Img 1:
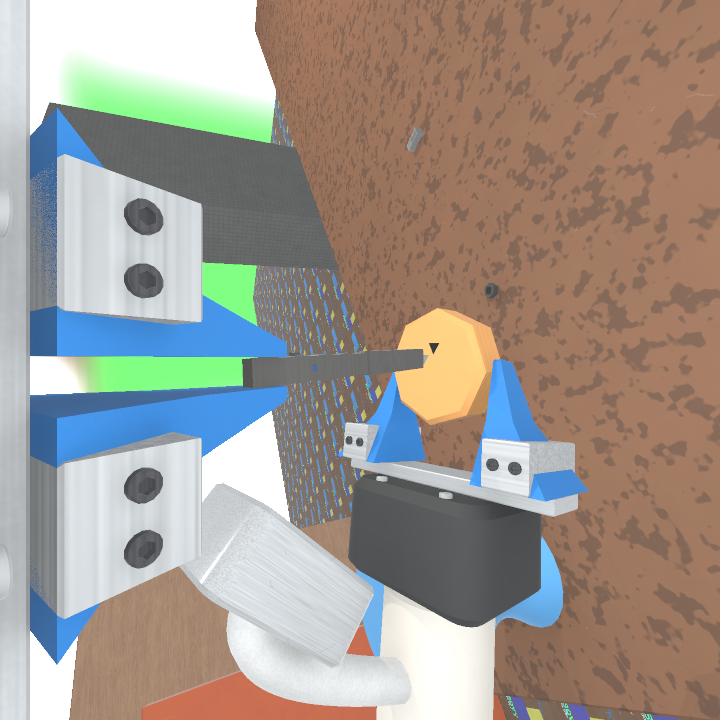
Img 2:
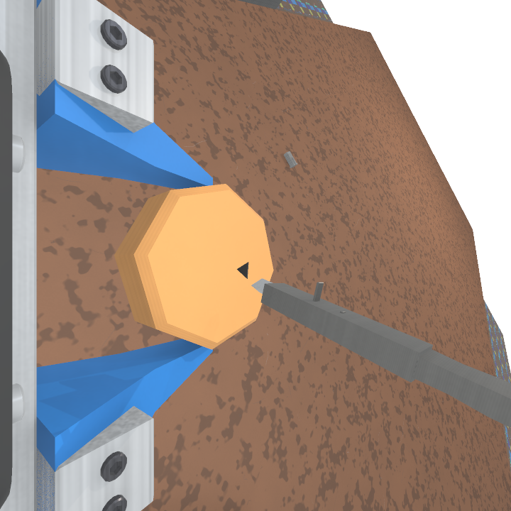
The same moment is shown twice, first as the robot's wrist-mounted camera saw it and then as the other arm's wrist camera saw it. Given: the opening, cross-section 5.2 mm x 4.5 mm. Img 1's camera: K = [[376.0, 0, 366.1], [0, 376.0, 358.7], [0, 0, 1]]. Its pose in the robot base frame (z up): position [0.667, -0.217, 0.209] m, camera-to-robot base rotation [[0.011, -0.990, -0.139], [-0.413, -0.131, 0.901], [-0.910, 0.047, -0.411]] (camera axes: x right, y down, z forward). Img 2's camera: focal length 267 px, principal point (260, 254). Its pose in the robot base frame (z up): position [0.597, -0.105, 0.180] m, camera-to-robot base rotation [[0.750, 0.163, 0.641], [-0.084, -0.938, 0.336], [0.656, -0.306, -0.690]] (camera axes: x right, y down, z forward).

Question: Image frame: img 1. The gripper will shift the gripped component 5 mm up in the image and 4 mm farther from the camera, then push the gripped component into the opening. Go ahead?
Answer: Not yet. Tilt the gripped component's tail end 3 degrees up in the image and 14 degrees farther from the camera, pivoting on its tip. Roll it 4 degrees clockwise, as seen from its tail end. Then make that move, and guide it straight in.
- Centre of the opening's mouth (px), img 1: (433, 346)
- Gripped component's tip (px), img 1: (424, 357)
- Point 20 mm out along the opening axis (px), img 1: (402, 345)
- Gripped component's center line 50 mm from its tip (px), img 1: (350, 364)
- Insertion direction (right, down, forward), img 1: [0.75, 0.02, 0.66]
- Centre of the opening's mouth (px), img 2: (244, 270)
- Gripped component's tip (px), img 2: (257, 285)
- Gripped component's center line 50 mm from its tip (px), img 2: (468, 384)
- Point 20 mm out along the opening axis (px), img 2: (293, 271)
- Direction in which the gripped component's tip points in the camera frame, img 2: [-0.66, -0.22, 0.72]
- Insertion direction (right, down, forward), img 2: [-0.72, 0.02, 0.69]
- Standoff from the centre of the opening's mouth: 11 mm
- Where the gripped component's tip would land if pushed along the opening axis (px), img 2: (232, 283)
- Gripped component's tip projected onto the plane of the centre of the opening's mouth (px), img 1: (441, 358)
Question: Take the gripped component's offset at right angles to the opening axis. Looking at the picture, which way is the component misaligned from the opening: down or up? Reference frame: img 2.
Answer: Down
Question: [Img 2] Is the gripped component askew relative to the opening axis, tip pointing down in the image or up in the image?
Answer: Up
